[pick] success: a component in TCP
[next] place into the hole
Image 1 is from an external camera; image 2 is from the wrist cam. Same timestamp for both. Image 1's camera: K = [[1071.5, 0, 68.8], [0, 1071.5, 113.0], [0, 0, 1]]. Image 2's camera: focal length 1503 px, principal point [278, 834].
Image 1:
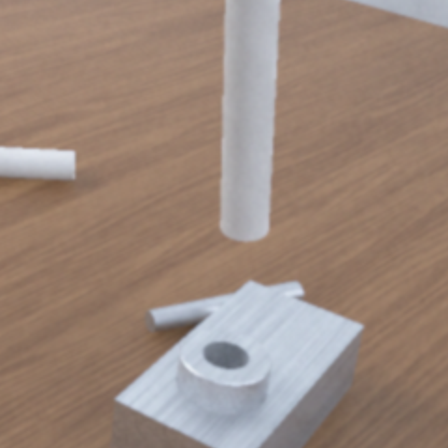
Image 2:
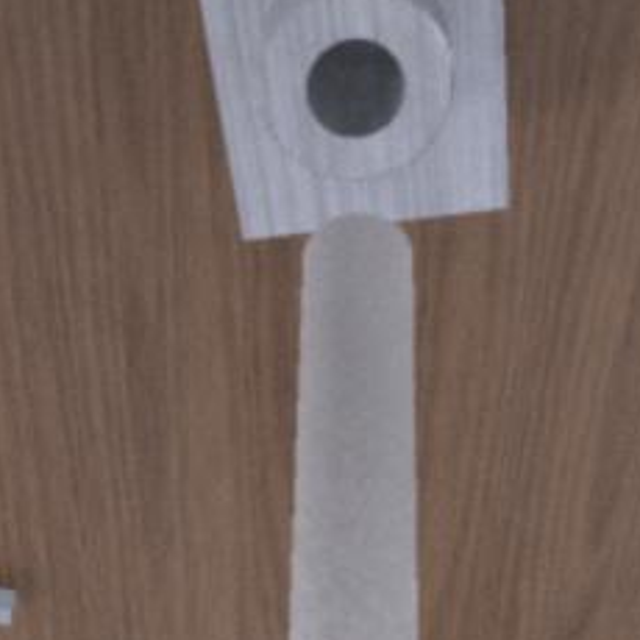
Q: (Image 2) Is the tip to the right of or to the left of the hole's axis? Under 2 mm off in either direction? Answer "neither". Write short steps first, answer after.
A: Tip at [357, 258], hole at [355, 89]
Gap along the axis ≈ 41.8 mm
Pushed straight in, it lands at [355, 89]
Its miss has a component of 0.5 px to the left
Scale that way ≈ 7.34 px/mm
Offset = 0.5 / 7.34 = 0.1 mm
So: neither

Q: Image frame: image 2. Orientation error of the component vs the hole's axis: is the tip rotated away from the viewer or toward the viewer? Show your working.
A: Tip at [357, 258]
50 mm back along its center line: [354, 591]
If it were straight, that would be at [362, 538]
The difference has a component of 56.9 px away from the viewer
At about 7.46 px/mm, that's 56.9 / 7.46 = 7.6 mm
Its back end leans asin(7.6 / 50) = 9° that way, so its tip points toward the viewer
So: Toward

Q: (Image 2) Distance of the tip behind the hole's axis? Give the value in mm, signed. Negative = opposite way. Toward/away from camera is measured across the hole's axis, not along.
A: -0.1
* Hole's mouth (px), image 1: [225, 355]
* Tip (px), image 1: [244, 227]
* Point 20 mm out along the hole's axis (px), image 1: [234, 295]
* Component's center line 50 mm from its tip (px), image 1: [250, 62]
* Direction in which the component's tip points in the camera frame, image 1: [0.05, 0.88, 0.48]
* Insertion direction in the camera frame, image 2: [0.02, -0.79, 0.61]
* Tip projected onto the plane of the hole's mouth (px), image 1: [225, 355]

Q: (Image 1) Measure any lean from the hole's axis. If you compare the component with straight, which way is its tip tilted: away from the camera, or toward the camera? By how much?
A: Away from the camera, 7 degrees

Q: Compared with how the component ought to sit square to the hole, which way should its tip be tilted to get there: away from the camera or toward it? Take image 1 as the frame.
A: Toward it
